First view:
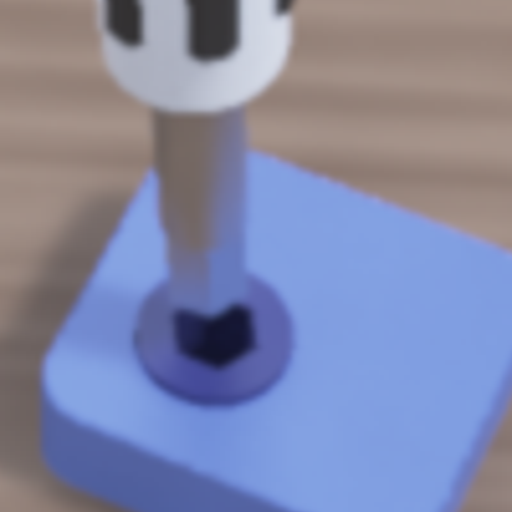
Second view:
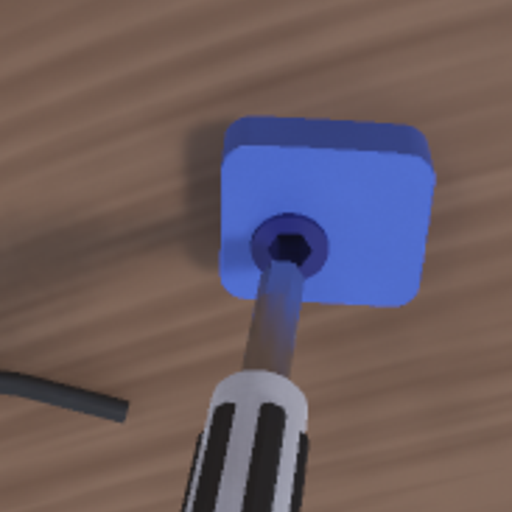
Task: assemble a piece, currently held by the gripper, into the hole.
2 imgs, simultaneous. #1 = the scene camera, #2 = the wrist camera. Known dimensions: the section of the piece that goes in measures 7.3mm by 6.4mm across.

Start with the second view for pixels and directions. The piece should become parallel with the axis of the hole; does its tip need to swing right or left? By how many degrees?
5 deg left
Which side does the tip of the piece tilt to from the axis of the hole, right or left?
Right
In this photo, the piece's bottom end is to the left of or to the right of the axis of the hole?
Left
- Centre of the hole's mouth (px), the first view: (214, 331)
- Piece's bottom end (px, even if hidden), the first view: (206, 282)
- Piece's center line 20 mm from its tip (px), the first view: (200, 141)
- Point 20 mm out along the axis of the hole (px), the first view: (230, 200)
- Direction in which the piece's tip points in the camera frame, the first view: [0.08, 0.55, 0.83]
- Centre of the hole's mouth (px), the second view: (289, 250)
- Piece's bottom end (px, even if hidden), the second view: (282, 275)
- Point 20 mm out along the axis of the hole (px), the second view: (288, 319)
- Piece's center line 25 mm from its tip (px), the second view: (266, 370)
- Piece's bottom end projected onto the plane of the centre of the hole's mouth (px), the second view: (283, 251)
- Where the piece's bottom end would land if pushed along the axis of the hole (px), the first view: (201, 329)
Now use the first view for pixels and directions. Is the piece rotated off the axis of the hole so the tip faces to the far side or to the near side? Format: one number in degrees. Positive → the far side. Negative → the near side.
-1
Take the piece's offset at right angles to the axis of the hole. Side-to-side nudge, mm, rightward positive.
1 mm
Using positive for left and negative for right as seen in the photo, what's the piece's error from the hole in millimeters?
+1 mm
